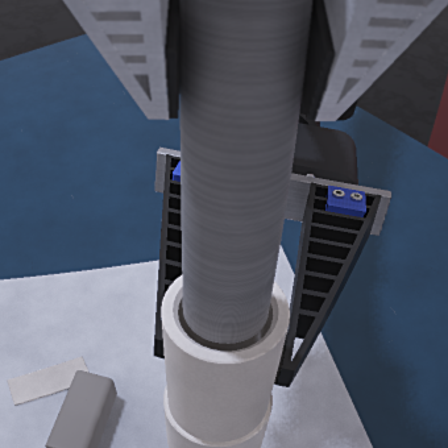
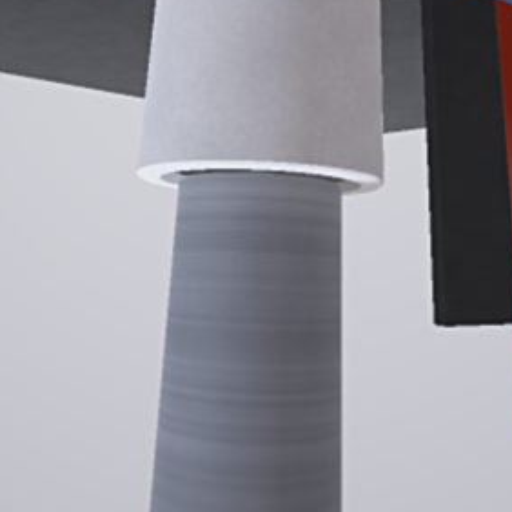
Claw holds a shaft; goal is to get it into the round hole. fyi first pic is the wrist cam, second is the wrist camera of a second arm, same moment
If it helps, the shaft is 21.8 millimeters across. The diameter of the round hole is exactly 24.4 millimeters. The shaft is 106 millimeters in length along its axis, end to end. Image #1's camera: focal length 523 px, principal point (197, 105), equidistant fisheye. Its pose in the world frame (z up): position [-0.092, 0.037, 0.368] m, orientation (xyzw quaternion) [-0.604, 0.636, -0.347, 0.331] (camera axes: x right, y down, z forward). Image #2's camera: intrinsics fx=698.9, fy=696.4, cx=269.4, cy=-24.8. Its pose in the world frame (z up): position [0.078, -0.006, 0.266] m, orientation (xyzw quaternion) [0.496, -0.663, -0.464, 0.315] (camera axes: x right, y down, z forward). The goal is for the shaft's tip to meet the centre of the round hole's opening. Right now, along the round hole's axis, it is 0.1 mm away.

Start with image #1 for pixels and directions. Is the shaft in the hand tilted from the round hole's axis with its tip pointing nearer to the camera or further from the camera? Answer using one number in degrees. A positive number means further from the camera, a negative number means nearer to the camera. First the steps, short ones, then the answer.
Tip at (225, 308)
50 mm back along its center line: (237, 150)
If it were straight, that would be at (237, 150)
The difference has a component of 0.0 px nearer to the camera
At about 3.04 px/mm, that's 0.0 / 3.04 = 0.0 mm
Its back end leans asin(0.0 / 50) = 0° that way
=> 0
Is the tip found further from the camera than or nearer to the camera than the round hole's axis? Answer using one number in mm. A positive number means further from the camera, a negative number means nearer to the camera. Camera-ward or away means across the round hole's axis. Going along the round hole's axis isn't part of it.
0.0
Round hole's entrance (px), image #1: (225, 308)
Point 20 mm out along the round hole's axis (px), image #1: (229, 256)
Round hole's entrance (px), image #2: (260, 183)
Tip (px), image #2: (260, 184)
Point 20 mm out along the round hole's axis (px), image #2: (252, 351)
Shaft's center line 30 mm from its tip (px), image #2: (248, 448)
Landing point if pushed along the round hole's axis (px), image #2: (260, 183)
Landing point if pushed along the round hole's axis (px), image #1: (225, 308)
